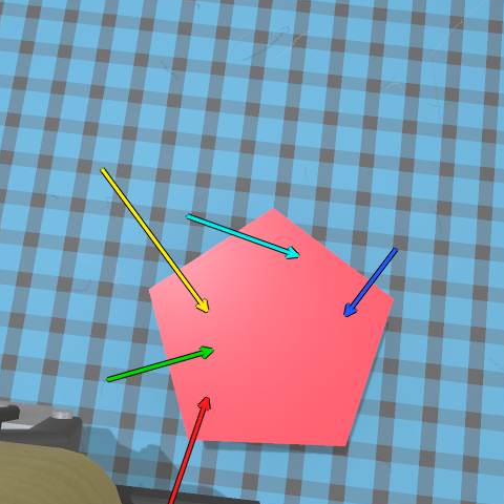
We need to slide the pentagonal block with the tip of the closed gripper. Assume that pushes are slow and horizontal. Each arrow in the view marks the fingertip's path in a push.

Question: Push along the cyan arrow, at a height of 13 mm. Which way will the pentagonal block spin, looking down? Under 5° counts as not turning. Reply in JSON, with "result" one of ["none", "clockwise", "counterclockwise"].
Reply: {"result": "clockwise"}

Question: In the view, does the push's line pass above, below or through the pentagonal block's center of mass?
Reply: Above it

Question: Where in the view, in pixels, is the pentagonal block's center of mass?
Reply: (267, 335)

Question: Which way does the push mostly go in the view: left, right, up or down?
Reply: right

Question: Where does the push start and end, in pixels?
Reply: From (188, 216) to (296, 255)
